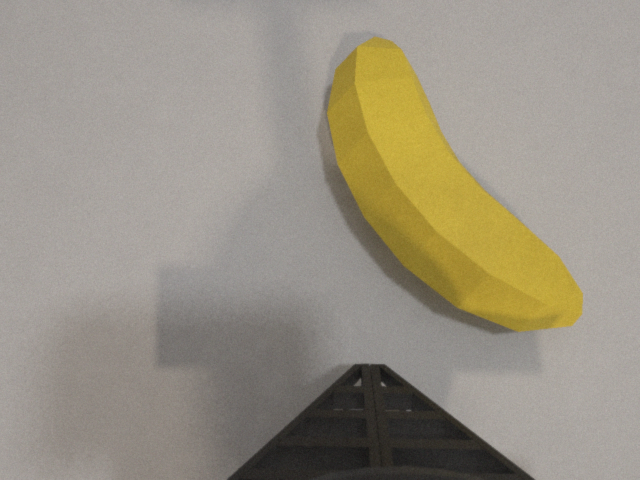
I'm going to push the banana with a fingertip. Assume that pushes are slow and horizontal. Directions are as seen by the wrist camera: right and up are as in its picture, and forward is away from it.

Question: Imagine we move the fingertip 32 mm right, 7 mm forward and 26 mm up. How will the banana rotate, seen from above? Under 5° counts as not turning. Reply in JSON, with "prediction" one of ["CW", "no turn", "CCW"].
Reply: {"prediction": "CCW"}

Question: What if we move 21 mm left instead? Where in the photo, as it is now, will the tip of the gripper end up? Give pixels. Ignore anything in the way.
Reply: (292, 369)
